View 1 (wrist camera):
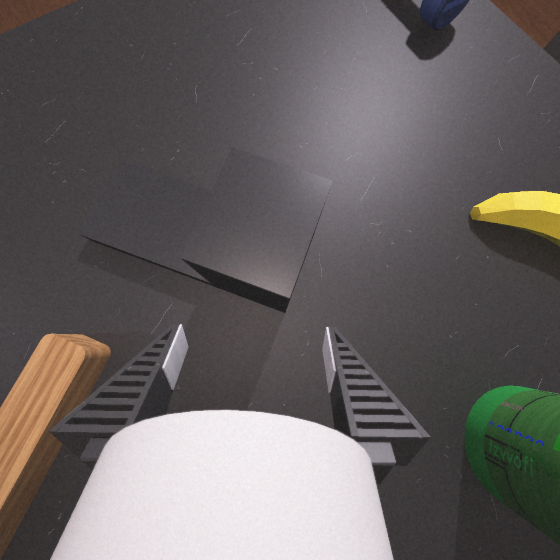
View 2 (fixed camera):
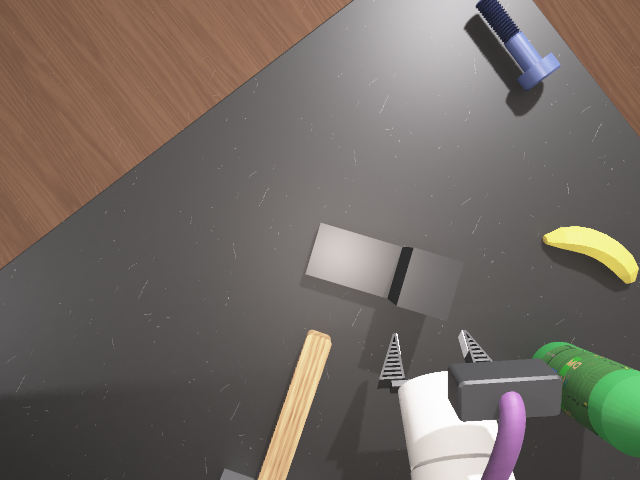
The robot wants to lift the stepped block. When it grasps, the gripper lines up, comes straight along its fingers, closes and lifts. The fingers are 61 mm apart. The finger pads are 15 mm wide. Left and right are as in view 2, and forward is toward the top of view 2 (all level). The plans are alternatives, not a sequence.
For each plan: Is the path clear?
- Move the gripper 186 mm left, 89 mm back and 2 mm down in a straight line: Yes.
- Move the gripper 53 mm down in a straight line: No.
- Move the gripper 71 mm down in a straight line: No.
